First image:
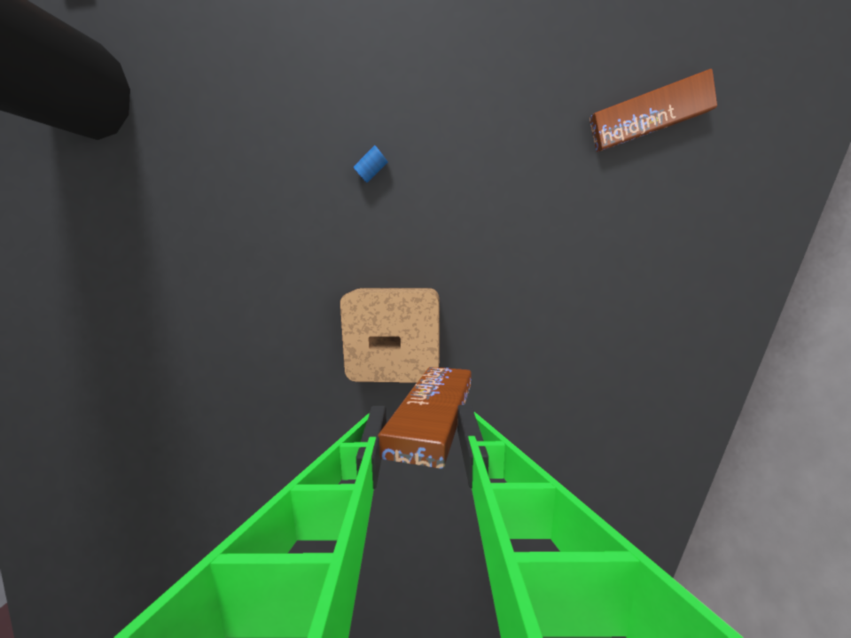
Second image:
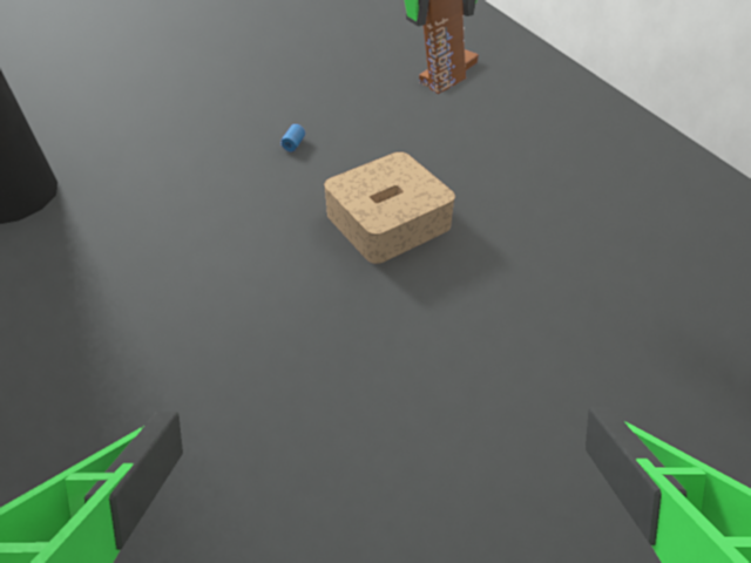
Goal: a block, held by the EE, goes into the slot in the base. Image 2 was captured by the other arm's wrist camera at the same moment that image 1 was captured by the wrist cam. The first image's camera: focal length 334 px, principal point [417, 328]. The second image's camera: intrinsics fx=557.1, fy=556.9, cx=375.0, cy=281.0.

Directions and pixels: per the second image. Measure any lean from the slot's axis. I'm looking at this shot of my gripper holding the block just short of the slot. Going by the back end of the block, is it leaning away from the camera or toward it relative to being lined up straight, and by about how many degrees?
Toward the camera, 6°
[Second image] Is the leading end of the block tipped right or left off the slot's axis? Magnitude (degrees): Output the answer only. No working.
right, 9 degrees
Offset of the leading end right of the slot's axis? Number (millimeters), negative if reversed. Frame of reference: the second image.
31.1
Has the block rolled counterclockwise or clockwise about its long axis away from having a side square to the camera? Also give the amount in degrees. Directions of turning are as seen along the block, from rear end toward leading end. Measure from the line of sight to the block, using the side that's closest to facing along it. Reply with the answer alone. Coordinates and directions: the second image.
counterclockwise, 36 degrees
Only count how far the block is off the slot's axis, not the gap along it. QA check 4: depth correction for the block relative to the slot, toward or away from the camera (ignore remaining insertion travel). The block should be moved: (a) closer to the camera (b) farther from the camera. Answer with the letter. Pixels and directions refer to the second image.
a
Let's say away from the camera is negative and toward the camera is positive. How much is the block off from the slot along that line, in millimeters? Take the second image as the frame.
-25.2 mm
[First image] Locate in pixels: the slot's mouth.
[384, 342]
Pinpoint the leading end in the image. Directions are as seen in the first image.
[449, 376]
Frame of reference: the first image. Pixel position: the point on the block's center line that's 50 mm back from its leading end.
[420, 431]
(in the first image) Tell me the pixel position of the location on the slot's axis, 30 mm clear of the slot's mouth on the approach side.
[374, 357]
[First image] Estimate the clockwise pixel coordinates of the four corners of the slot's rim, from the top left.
[368, 336], [400, 336], [400, 349], [368, 349]
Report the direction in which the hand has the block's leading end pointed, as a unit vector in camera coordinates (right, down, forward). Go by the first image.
[0.27, -0.21, 0.94]
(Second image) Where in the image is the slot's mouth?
[386, 194]
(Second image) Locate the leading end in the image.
[448, 83]
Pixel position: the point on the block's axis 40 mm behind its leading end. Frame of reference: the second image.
[442, 12]
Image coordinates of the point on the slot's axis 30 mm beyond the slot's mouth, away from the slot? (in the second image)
[387, 151]
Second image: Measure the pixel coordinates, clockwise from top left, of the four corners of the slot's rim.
[367, 196], [396, 184], [405, 192], [376, 204]
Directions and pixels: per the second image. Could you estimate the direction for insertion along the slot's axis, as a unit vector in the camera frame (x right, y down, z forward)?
[0.00, 0.67, 0.74]
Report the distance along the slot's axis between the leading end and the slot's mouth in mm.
57.9 mm
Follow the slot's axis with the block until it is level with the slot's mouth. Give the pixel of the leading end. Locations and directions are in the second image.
[439, 171]
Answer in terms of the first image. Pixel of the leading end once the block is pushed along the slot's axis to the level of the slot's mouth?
[448, 342]
